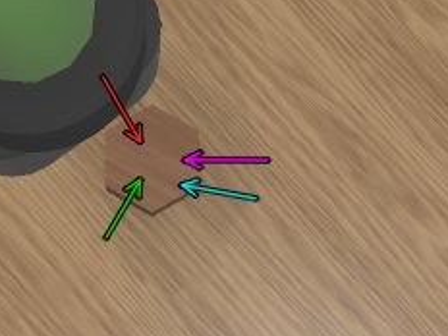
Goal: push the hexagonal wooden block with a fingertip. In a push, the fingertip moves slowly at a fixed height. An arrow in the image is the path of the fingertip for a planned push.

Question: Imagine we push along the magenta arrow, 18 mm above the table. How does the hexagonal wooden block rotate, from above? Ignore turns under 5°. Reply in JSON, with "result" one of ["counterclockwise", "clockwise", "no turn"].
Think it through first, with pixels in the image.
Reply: The push goes from (267, 160) to (185, 159).
In the image, it goes mostly left.
The center of mass is at (152, 161).
The push's line passes through the center of mass.
Pushing left, through the center of mass, slides it with almost no turn.
Answer: {"result": "no turn"}
